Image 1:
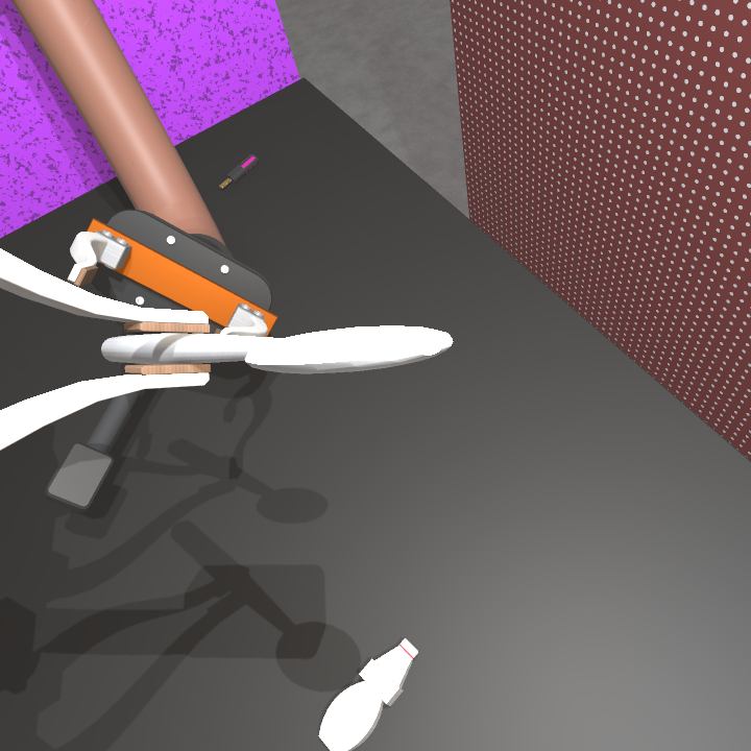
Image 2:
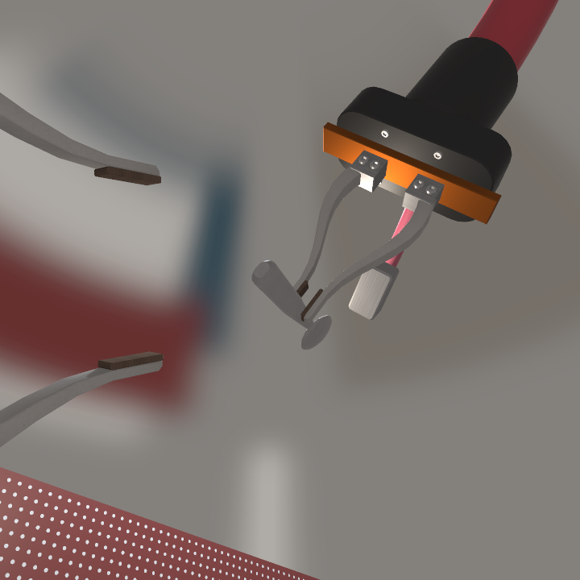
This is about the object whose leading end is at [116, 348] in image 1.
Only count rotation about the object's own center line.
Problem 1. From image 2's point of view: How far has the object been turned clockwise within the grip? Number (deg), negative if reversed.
+10
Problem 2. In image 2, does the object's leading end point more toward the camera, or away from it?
toward
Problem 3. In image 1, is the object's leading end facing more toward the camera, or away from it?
away
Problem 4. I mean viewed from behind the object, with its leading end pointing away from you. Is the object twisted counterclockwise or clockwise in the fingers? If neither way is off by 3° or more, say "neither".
counterclockwise
